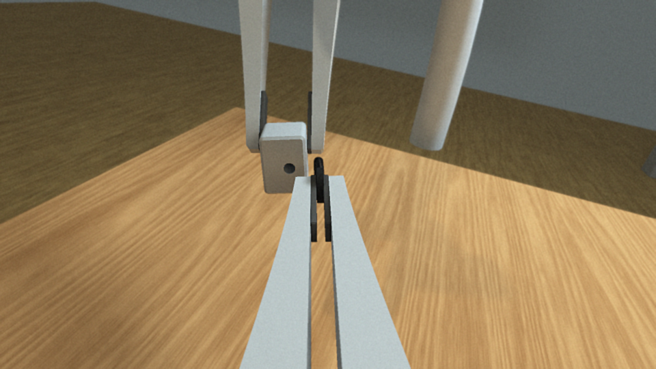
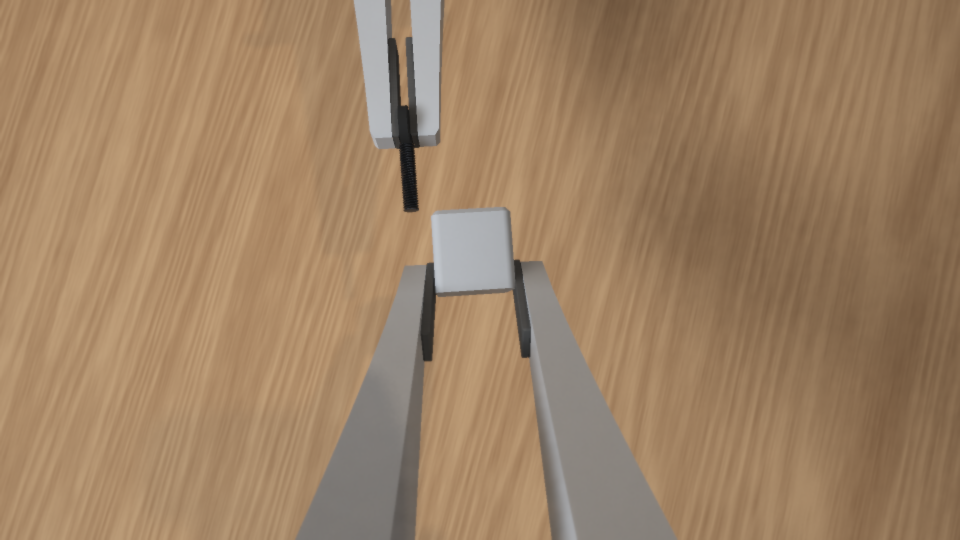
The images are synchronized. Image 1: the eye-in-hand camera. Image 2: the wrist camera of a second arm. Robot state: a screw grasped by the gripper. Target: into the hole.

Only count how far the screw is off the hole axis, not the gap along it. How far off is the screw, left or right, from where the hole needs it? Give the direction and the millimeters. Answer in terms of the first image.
14.5 mm right

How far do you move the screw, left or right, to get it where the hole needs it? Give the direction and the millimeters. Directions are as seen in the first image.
14.5 mm left

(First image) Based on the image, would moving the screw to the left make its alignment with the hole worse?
No

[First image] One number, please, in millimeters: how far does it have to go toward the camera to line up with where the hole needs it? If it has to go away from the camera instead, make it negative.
-6.5 mm
